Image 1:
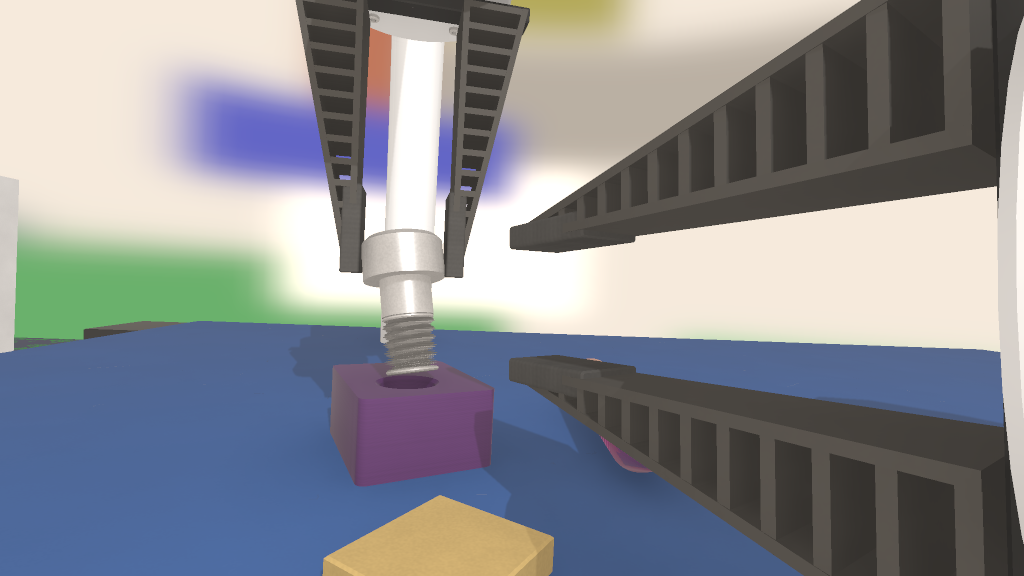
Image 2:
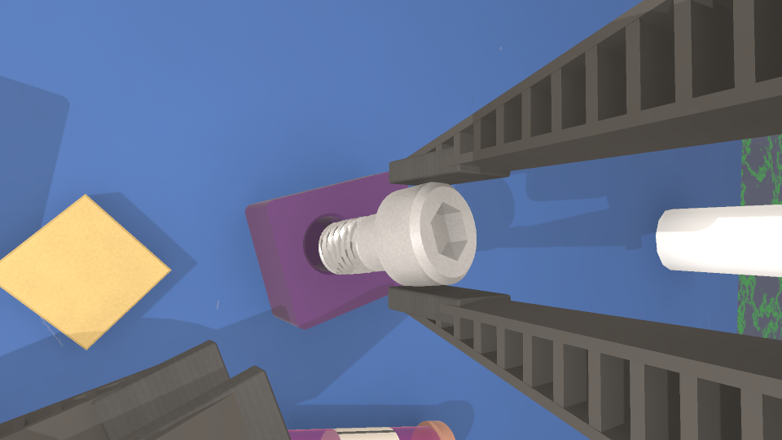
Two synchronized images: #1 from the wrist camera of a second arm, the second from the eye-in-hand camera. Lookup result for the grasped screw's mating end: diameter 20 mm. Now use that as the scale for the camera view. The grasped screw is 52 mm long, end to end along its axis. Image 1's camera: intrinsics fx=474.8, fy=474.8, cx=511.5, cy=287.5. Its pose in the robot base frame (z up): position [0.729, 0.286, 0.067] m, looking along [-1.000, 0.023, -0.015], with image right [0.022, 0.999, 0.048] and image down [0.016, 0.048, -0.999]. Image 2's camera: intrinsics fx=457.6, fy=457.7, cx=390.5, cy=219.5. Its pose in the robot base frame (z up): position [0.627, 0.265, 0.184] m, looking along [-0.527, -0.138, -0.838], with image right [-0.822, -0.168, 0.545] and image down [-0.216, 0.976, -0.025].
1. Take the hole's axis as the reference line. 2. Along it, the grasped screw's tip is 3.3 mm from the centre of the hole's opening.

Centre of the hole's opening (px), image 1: x=407, y=381
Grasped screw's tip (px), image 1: x=412, y=372
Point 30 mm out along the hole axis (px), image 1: x=411, y=301
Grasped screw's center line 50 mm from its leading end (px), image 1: x=402, y=244
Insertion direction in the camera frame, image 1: [-0.05, 1.00, 0.02]
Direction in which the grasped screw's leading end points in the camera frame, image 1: [0.12, 0.98, -0.17]
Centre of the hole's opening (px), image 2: x=332, y=244
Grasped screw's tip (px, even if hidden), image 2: x=338, y=248
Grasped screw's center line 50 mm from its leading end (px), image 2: x=445, y=232
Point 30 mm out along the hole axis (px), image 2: x=372, y=245
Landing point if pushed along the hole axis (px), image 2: x=334, y=248
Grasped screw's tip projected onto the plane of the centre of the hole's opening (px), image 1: x=412, y=381

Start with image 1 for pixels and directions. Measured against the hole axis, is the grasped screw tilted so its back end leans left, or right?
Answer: Left

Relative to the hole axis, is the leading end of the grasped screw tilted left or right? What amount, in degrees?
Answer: Right, 7°

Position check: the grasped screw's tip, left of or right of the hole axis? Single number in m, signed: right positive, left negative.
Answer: 0.0017

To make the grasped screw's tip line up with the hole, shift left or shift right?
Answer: Left

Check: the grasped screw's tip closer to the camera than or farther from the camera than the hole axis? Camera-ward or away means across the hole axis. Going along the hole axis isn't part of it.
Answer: Farther

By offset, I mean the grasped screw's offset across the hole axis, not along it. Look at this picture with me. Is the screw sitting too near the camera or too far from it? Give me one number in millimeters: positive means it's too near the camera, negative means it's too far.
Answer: -1.1 mm

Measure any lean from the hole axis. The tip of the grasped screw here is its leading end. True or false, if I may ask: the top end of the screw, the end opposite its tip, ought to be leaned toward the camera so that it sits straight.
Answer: True

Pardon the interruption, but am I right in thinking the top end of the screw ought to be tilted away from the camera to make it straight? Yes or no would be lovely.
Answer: No
